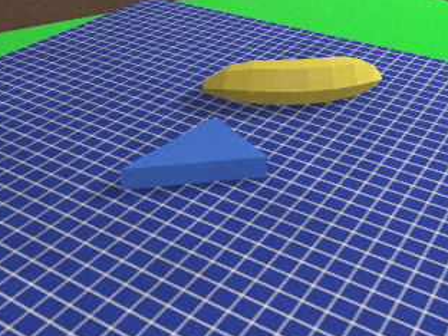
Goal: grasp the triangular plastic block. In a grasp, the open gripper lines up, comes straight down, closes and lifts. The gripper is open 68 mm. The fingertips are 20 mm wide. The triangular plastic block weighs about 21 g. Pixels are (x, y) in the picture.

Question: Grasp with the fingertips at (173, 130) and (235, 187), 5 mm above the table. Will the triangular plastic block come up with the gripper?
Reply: Yes.
